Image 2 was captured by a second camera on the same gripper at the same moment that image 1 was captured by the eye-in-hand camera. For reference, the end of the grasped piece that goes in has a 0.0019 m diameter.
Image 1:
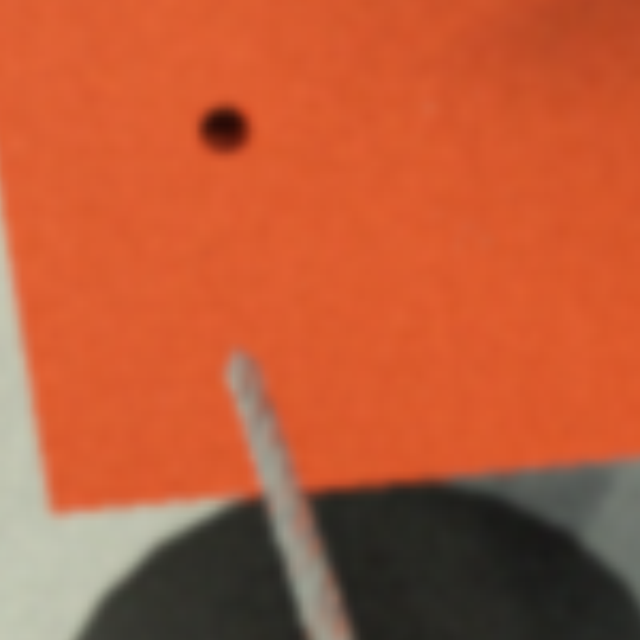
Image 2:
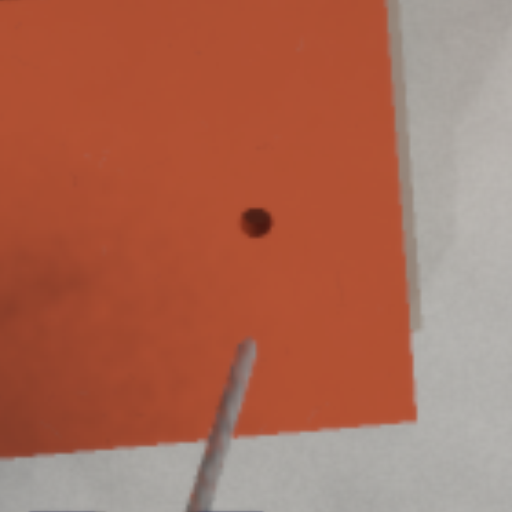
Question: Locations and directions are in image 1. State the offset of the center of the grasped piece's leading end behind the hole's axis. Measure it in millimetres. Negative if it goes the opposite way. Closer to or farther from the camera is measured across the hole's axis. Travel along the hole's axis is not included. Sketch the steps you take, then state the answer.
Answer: Image 1: tip at (236, 348), hole at (224, 130)
Image 2: tip at (250, 337), hole at (255, 222)
Let g be the gap along the axis, d the offset away from image 1's camera, and s the offset to the right in image 1
s ≈ 0.3 mm
In image 1 it looks 12.1 mm out along the axis: 0.35 g + 0.94 d = 12.1
In image 2 it looks 10.7 mm out along the axis: 0.41 g - 0.91 d + 0.02 s = 10.7
Solving: g = 29.9 mm, d = 1.7 mm
Answer: +1.7

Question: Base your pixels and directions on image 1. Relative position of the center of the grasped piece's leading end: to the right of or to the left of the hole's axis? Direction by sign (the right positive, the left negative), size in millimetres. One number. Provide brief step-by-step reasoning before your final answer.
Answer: Tip at (236, 348), hole at (224, 130)
Gap along the axis ≈ 30.2 mm
Pushed straight in, it lands at (230, 155)
Its miss has a component of 5.3 px to the right
Scale that way ≈ 15.16 px/mm
Offset = 5.3 / 15.16 = 0.3 mm
Answer: +0.3

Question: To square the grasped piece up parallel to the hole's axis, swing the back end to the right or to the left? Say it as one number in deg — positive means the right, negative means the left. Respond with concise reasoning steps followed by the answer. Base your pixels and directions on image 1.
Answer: Tip at (236, 348)
20 mm back along its center line: (293, 524)
If it were straight, that would be at (242, 519)
The difference has a component of 51.4 px to the right
At about 20.12 px/mm, that's 51.4 / 20.12 = 2.6 mm
Its back end leans asin(2.6 / 20) = 7° that way, so its tip points to the left
Answer: -7

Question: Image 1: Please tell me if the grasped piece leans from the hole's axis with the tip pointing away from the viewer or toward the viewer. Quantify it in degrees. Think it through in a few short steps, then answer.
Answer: If it were straight, the grasped piece would be seen about 25° from end-on
It's seen about 27° from end-on
Its back end leans 27 - 25 = 2° away from the viewer, so its tip points toward the viewer
Answer: 2° toward
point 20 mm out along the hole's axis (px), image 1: (228, 249)
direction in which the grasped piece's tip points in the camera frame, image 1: [-0.17, -0.51, 0.84]
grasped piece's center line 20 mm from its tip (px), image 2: (220, 437)
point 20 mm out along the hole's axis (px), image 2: (255, 306)
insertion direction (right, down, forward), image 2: [0.05, -0.52, 0.85]
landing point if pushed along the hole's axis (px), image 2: (252, 207)

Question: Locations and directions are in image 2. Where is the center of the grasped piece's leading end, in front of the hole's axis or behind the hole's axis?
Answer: in front

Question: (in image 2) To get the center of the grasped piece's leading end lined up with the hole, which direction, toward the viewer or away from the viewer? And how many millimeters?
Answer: 1.7 mm away
